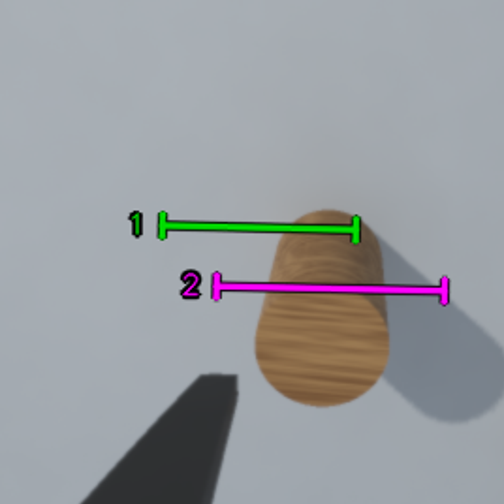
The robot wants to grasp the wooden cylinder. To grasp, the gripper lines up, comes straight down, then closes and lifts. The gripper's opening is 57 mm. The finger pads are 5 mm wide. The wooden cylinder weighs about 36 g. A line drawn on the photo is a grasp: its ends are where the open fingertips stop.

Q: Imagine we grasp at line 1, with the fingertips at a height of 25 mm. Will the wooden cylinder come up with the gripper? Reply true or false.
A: false
